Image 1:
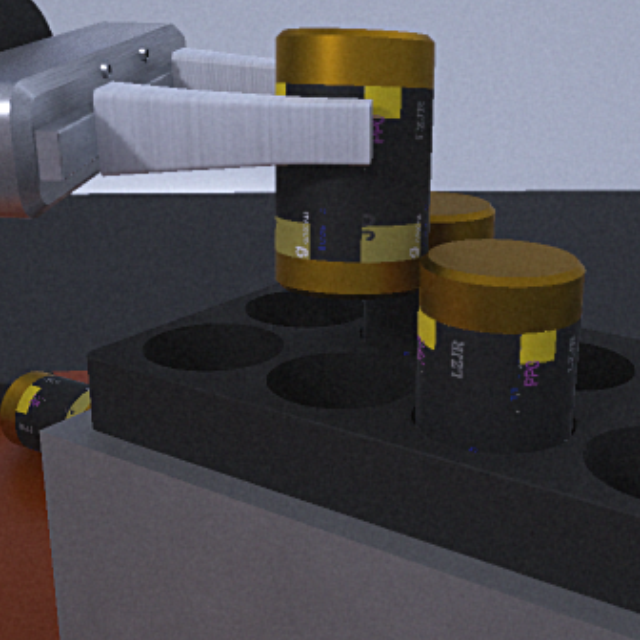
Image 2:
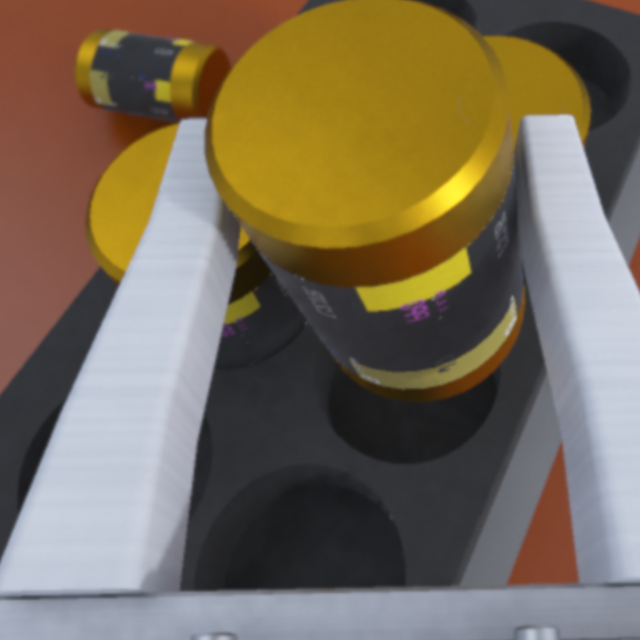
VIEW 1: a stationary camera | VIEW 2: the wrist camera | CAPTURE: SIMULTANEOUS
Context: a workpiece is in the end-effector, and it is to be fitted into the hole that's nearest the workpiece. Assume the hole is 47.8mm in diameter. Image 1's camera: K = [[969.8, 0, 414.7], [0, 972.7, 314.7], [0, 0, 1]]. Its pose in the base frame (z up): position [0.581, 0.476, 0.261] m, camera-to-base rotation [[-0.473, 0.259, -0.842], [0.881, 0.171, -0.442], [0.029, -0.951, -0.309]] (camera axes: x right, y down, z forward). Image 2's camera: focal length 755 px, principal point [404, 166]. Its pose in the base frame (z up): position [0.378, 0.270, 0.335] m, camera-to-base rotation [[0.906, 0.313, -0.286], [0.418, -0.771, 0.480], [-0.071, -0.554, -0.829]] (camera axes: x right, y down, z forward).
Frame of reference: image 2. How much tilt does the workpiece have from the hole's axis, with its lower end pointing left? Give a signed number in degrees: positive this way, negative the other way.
-5
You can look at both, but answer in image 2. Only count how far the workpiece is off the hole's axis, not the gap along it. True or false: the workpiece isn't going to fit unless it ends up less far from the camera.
True
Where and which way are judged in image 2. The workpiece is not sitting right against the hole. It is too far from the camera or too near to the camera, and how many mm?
Too far from the camera, by 2 mm.
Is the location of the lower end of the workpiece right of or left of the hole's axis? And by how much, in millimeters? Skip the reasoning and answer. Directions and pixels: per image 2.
6 mm right
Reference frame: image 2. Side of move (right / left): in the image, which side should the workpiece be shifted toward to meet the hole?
Left
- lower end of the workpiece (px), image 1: [351, 285]
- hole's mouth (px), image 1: [342, 378]
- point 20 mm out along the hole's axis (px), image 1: [342, 318]
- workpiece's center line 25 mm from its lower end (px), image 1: [353, 201]
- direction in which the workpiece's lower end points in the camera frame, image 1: [-0.03, 0.97, 0.22]
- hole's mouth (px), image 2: [406, 366]
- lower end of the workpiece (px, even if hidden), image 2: [422, 302]
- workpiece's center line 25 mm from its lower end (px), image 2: [403, 251]
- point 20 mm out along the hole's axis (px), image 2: [400, 337]
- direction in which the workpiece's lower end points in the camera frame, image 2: [0.16, 0.55, 0.82]
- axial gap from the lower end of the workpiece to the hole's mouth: 32 mm
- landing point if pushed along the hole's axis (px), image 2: [428, 353]
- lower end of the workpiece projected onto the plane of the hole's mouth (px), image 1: [350, 386]
